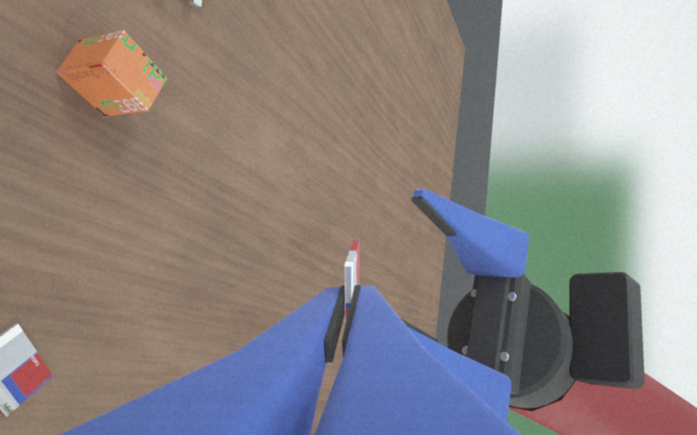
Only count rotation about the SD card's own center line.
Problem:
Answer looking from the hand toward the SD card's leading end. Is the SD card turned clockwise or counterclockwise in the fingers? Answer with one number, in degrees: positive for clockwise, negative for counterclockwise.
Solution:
+3
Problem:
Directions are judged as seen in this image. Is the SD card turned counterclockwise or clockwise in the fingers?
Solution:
Clockwise
